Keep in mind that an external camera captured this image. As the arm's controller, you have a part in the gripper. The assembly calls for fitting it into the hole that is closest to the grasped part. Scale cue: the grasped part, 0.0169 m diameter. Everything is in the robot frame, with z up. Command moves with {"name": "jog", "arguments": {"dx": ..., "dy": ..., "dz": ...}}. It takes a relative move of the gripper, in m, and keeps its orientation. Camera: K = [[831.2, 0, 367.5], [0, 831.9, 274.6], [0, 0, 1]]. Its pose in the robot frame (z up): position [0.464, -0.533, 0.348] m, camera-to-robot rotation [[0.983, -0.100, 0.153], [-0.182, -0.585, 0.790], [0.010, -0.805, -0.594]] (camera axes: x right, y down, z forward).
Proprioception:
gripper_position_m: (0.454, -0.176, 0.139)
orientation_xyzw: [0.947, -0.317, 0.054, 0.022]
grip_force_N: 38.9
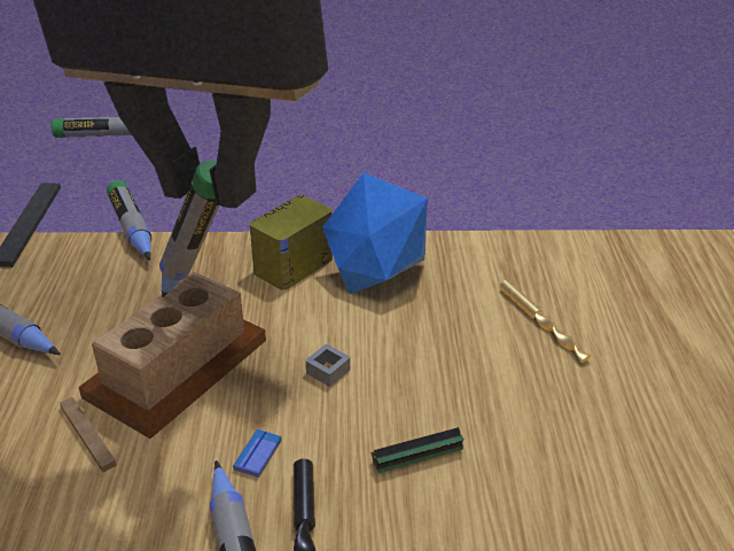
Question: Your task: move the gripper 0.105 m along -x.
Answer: {"name": "jog", "arguments": {"dx": -0.105, "dy": 0.000, "dz": 0.000}}
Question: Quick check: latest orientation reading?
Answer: [0.947, -0.317, 0.054, 0.022]
